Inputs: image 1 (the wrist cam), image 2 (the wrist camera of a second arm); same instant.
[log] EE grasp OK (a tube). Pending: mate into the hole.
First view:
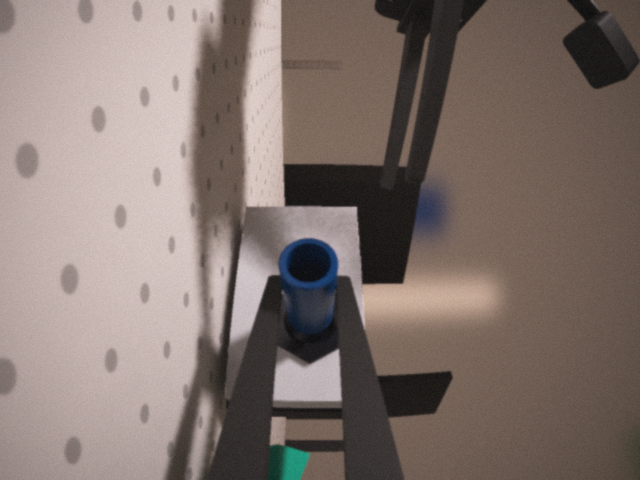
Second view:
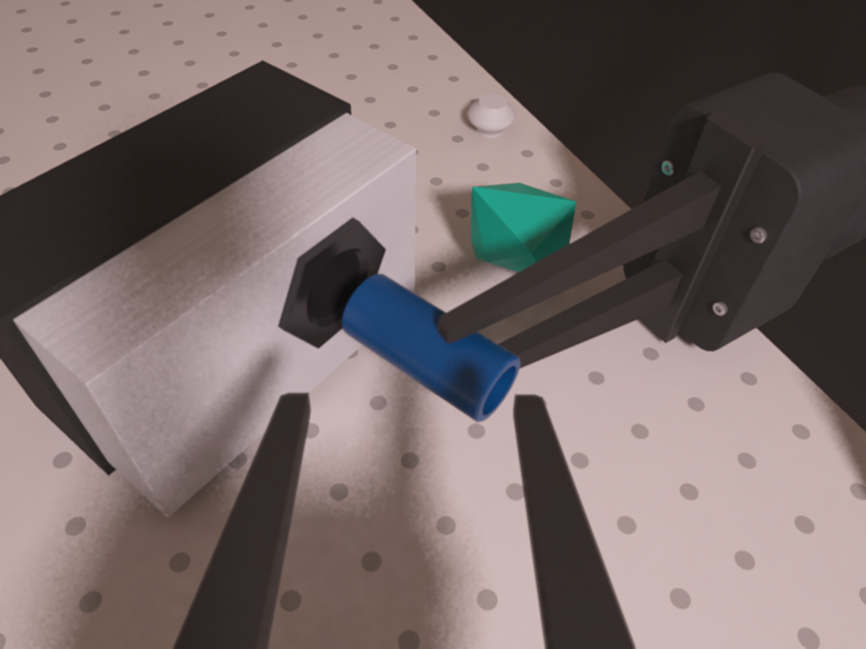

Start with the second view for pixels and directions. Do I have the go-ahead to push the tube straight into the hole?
Yes. It's lined up and straight, so push it straight in.
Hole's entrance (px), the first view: (310, 319)
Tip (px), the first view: (310, 312)
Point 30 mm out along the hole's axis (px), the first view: (310, 295)
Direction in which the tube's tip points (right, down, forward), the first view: [-0.01, 0.54, 0.84]
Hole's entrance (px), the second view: (338, 288)
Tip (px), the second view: (366, 305)
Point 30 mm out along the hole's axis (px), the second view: (412, 336)
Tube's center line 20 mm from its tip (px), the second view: (417, 337)
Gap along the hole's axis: 11 mm
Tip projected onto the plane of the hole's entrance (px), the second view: (340, 287)
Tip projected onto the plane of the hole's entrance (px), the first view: (310, 320)

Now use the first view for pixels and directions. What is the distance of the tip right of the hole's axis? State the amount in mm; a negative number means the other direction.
0
